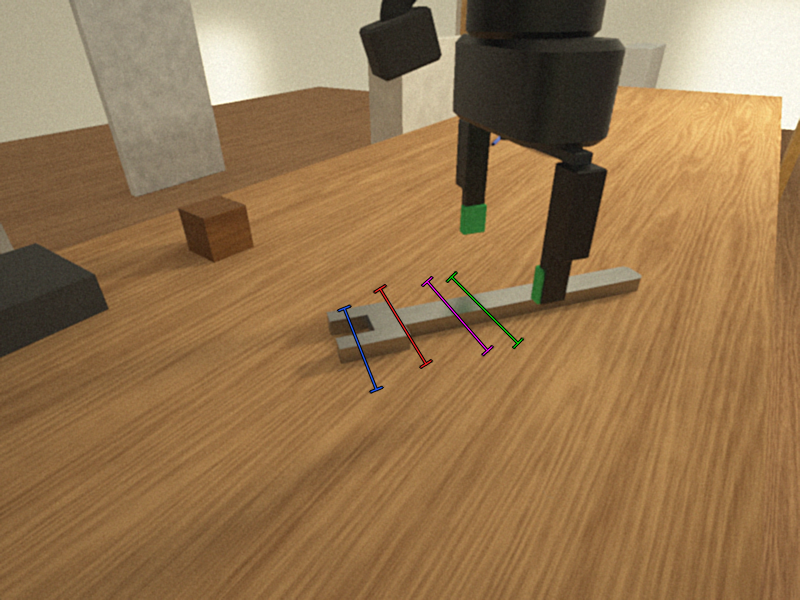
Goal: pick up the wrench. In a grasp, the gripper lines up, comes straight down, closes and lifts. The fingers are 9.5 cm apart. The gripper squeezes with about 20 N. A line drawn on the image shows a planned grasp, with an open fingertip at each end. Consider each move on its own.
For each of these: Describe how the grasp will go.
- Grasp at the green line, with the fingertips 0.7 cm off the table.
It's held firmly, and lifts cleanly.
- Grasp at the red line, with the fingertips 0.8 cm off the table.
It swings in the fingers, since they grip too far from its center of mass.
